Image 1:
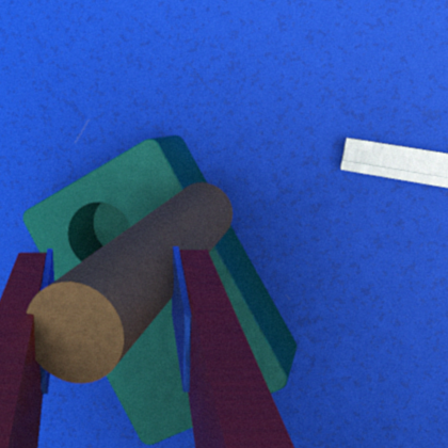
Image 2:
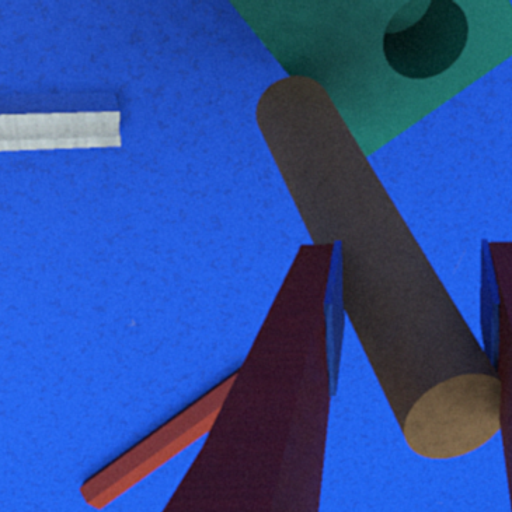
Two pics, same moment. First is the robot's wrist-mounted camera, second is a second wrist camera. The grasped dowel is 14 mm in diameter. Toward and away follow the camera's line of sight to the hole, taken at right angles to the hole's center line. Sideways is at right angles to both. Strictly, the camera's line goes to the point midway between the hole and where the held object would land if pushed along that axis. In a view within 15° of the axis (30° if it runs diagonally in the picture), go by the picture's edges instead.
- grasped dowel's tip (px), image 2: (293, 111)
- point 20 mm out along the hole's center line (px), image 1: (70, 249)
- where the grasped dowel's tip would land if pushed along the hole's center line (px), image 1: (207, 209)

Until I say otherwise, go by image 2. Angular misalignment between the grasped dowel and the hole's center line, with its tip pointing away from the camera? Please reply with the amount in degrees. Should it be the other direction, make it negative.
+3

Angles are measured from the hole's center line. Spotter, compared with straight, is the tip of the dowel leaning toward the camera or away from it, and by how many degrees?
Away from the camera, 3°

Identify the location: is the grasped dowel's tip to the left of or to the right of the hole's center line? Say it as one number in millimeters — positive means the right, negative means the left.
-27.9
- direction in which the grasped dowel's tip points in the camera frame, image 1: [0.32, -0.17, 0.93]
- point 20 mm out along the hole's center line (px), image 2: (464, 90)
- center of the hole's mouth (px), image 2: (426, 38)
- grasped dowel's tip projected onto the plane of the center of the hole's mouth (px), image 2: (286, 97)
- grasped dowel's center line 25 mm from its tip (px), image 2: (330, 180)
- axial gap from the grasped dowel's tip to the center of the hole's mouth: 5.2 mm
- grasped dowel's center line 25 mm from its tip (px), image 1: (177, 235)
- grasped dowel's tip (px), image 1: (202, 212)
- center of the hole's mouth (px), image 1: (99, 235)
